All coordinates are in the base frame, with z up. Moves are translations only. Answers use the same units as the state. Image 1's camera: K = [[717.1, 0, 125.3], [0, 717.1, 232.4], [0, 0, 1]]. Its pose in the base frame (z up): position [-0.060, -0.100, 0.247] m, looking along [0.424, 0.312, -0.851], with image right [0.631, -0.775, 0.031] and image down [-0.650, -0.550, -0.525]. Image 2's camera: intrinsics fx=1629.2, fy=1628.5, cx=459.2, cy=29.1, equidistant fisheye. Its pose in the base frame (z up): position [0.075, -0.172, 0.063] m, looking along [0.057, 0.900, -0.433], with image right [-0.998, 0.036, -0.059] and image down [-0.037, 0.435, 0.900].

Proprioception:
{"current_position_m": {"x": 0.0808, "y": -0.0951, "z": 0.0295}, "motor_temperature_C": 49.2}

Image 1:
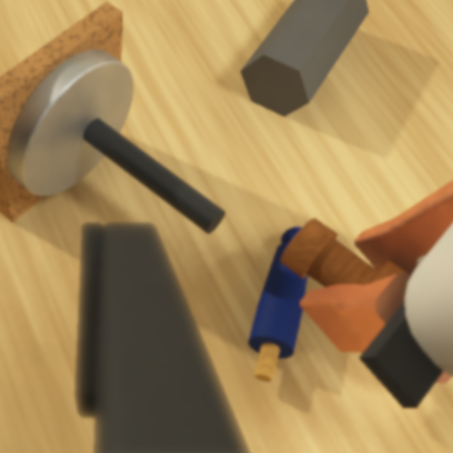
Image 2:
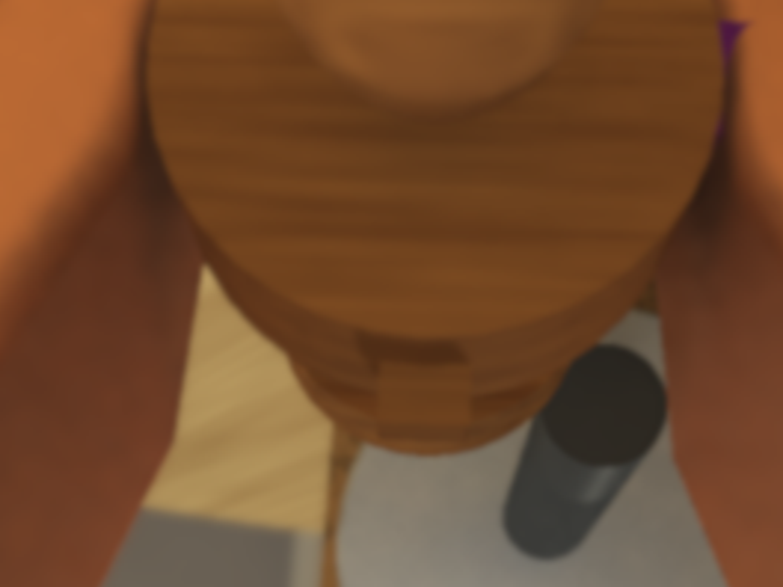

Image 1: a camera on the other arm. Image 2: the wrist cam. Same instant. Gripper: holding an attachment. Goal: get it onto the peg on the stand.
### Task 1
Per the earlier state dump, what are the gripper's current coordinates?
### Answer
{"x": 0.0808, "y": -0.0951, "z": 0.0295}
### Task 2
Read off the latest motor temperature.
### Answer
49.2 C
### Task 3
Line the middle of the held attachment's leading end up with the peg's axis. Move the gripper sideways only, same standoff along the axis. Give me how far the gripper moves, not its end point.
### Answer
{"x": -0.0141, "y": 0.0009, "z": 0.0000}
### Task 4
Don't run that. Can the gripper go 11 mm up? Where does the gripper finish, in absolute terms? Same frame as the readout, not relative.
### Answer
{"x": 0.0808, "y": -0.0951, "z": 0.0405}
